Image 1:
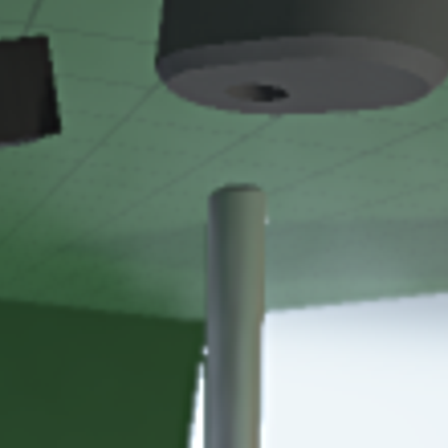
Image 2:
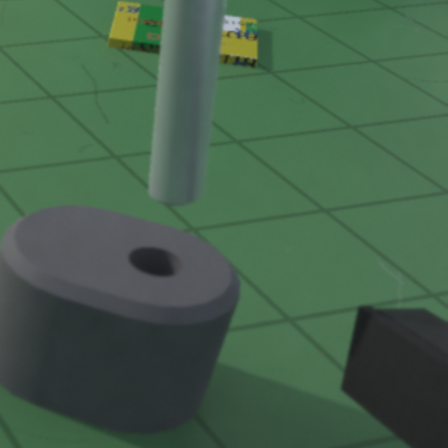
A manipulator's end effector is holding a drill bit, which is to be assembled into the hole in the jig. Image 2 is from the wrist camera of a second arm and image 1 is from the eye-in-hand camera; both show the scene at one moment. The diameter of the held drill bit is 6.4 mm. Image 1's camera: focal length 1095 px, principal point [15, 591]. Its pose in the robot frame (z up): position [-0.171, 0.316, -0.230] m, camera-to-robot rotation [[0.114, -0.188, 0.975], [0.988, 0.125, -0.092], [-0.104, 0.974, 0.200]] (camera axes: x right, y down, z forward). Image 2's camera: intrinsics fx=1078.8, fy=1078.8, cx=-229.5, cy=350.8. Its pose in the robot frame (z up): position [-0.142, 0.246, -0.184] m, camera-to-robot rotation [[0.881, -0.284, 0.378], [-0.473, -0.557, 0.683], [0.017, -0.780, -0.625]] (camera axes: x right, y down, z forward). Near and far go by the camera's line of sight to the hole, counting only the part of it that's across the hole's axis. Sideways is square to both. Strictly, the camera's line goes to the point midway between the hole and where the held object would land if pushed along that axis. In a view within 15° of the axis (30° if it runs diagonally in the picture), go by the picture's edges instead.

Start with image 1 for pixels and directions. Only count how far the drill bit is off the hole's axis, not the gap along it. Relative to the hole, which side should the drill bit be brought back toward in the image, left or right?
Right
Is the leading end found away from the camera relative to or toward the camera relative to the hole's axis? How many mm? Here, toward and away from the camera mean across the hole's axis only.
0.8 mm toward
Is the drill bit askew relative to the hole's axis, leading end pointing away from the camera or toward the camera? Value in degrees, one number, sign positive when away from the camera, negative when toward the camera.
5
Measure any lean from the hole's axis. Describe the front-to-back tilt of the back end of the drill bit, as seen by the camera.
Leaning toward the camera
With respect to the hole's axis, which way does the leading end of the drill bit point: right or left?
Left
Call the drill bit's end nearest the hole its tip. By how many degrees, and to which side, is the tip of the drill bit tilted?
7° to the left
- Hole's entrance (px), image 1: [256, 92]
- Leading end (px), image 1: [236, 190]
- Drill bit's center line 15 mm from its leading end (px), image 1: [234, 328]
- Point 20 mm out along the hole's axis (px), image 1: [230, 281]
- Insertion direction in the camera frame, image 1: [0.10, -0.97, -0.20]
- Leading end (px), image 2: [175, 196]
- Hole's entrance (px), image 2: [155, 261]
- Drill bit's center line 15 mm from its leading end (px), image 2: [187, 81]
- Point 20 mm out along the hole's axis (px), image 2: [195, 122]
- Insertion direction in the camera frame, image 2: [-0.02, 0.78, 0.63]
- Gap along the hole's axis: 10.4 mm
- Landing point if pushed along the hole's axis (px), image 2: [155, 265]
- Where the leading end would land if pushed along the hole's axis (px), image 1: [250, 90]
